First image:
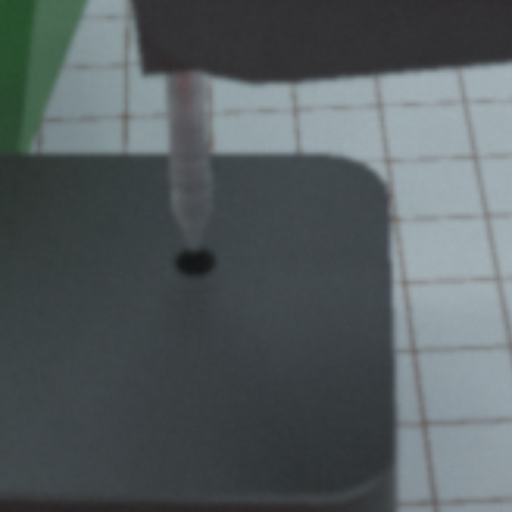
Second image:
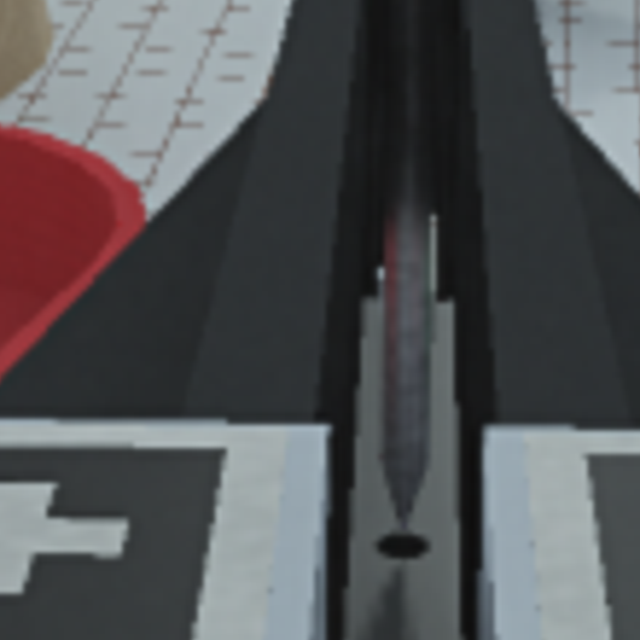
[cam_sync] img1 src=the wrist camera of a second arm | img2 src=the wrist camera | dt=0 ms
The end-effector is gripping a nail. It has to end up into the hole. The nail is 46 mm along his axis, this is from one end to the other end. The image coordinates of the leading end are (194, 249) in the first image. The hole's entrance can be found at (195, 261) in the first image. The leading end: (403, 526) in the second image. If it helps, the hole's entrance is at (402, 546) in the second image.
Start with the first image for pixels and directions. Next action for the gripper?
It's lined up and straight, so guide it straight in.
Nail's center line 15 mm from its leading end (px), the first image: (186, 102)
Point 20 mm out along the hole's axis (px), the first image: (184, 65)
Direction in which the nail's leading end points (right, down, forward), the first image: [0.04, 0.82, 0.56]
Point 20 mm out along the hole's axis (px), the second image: (407, 248)
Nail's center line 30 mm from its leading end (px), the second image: (412, 70)
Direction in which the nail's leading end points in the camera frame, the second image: [-0.02, 0.96, 0.28]
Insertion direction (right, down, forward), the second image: [-0.01, 0.96, 0.28]
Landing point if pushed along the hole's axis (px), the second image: (402, 546)
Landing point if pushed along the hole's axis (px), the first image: (195, 261)
